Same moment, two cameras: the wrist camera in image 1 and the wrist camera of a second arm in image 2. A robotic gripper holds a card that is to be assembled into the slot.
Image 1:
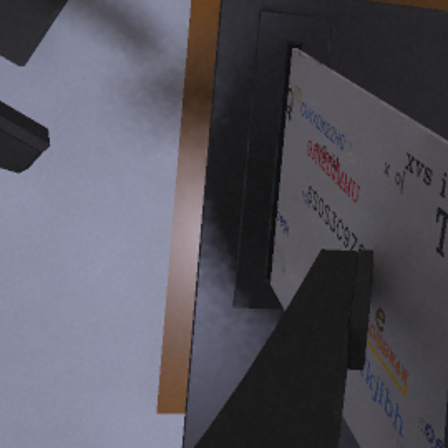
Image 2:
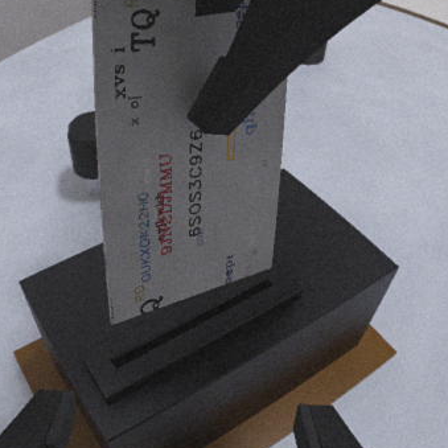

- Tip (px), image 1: (282, 171)
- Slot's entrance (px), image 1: (282, 163)
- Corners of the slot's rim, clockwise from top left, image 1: (288, 43), (299, 44), (277, 280), (266, 279)
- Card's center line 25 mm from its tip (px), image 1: (322, 218)
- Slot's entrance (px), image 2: (197, 319)
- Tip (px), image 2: (199, 293)
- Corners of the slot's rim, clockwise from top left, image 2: (112, 359), (267, 278), (273, 283), (116, 366)
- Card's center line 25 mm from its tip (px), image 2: (201, 206)
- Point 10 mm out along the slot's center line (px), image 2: (198, 298)
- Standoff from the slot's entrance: 12.4 mm
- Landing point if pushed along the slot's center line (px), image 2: (198, 319)
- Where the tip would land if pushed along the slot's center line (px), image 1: (282, 163)

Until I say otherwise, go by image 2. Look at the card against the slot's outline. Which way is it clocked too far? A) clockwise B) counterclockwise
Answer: B

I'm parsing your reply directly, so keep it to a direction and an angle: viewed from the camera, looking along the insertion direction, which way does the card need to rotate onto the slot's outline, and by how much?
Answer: clockwise 1.9°

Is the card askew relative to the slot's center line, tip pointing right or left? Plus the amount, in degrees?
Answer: 1.4° right

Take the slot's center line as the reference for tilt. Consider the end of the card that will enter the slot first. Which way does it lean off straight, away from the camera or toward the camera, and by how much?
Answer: Toward the camera, 20.9°

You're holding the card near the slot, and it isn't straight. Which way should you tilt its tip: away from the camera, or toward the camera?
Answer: away

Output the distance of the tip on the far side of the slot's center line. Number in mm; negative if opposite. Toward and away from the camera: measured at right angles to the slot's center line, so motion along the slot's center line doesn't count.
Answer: 0.0
